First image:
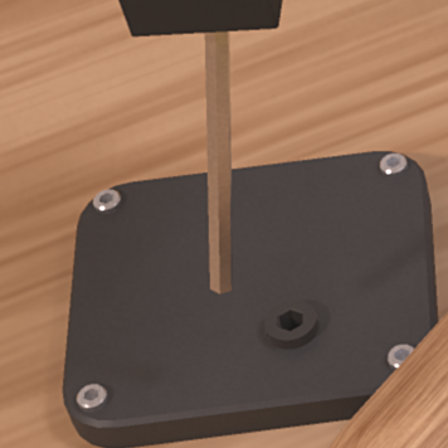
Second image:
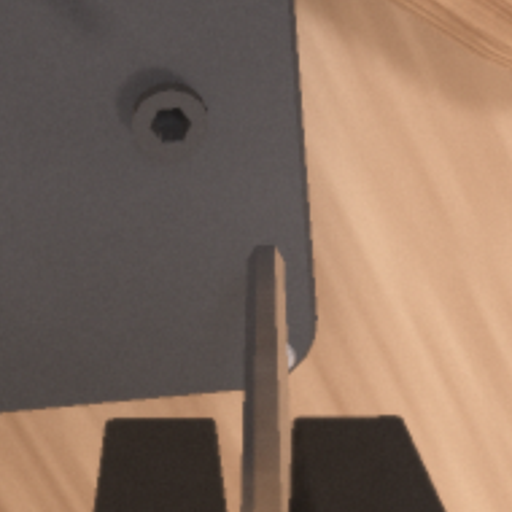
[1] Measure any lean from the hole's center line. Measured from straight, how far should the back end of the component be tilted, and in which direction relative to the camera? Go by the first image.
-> 2°, toward the camera
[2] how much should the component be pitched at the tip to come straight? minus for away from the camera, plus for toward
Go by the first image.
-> -2°
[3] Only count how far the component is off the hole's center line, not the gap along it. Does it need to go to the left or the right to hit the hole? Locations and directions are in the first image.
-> right
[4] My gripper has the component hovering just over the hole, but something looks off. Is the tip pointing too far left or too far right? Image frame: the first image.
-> Too far left.
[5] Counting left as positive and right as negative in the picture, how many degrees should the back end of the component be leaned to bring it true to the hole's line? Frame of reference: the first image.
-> 12°
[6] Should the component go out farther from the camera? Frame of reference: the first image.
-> Yes
